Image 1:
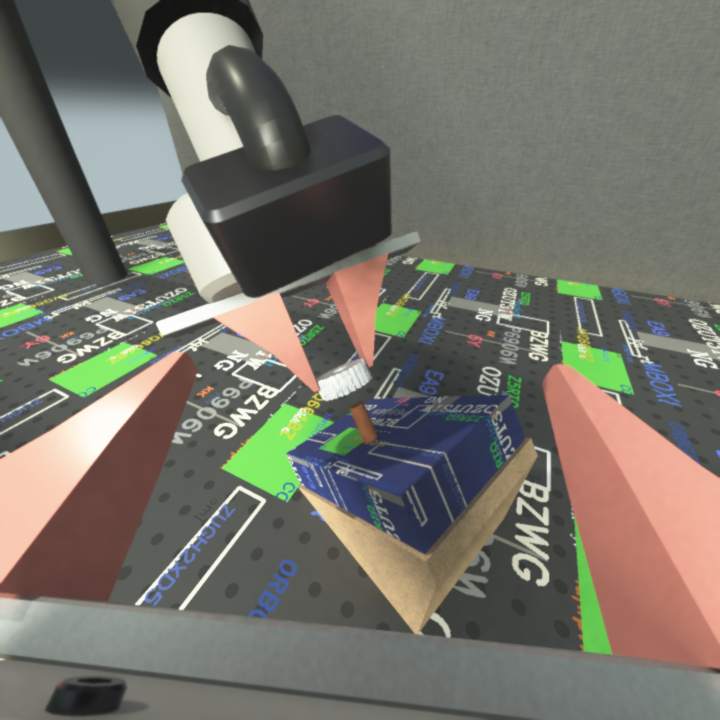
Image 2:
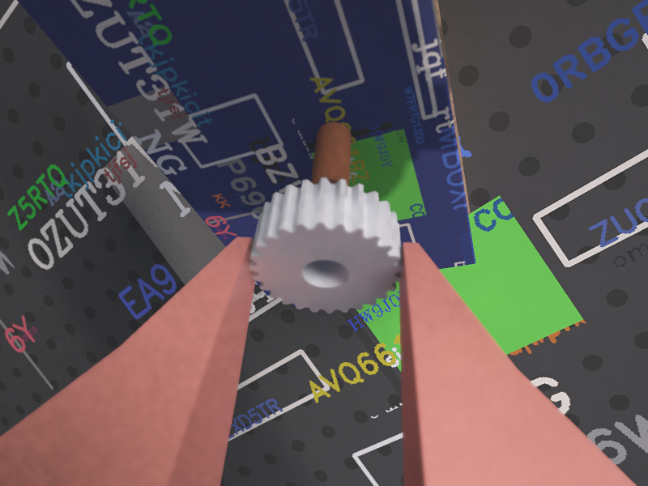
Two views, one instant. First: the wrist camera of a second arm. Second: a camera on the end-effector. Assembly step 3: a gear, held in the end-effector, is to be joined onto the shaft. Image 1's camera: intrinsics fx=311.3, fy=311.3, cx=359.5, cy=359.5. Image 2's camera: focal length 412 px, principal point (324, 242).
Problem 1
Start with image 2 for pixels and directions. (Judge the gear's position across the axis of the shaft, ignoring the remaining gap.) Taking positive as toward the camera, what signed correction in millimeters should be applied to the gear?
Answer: +1.3 mm
